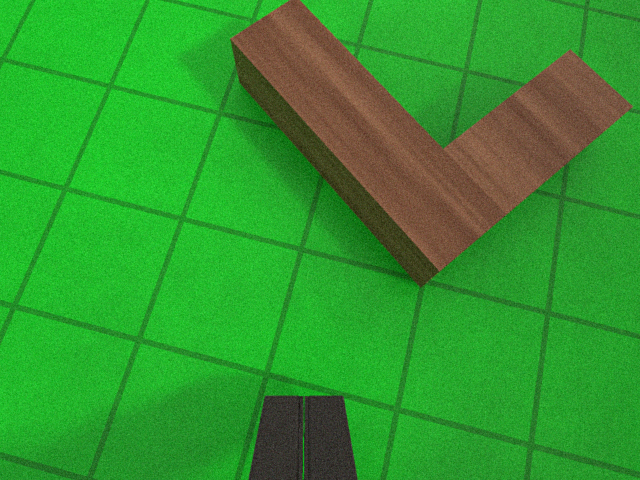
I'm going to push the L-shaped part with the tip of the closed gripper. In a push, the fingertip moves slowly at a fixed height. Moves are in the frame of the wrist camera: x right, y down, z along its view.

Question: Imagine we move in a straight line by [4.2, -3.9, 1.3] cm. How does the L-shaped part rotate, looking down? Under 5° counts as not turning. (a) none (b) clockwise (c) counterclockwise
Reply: c
